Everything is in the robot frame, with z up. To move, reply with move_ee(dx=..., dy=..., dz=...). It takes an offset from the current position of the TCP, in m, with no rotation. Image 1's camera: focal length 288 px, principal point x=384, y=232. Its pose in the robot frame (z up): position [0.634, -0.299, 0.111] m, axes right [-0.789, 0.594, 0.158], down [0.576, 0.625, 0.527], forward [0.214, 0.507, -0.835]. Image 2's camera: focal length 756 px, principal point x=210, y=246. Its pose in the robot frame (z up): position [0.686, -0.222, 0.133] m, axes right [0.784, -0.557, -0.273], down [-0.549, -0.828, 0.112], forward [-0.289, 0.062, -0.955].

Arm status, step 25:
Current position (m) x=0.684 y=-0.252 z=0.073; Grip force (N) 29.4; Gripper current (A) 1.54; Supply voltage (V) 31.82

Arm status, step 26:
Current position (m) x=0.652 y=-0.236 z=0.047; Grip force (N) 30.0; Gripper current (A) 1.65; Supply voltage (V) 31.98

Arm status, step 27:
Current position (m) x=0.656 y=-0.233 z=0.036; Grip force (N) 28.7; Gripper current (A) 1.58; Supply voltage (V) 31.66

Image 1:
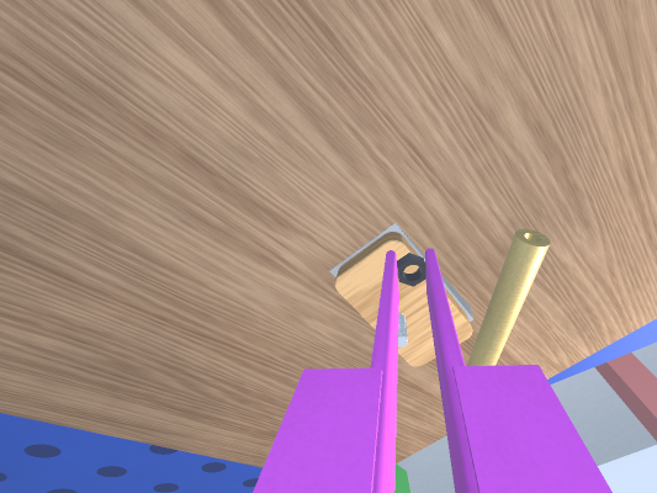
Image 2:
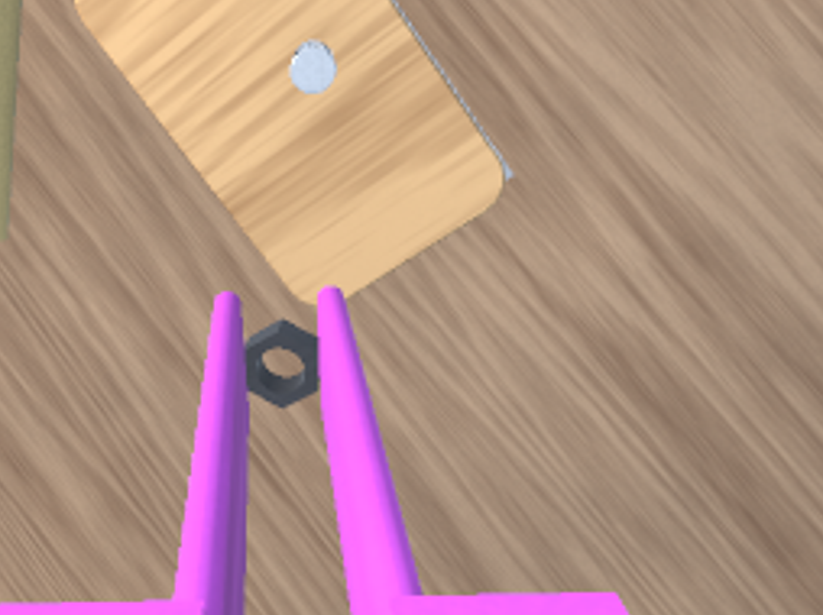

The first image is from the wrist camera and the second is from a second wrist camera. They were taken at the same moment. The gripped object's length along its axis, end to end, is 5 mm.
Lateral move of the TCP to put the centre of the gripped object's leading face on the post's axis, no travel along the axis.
move_ee(dx=0.025, dy=0.028, dz=0.007)
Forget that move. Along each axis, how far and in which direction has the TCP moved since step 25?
x=-0.028 y=0.019 z=-0.037
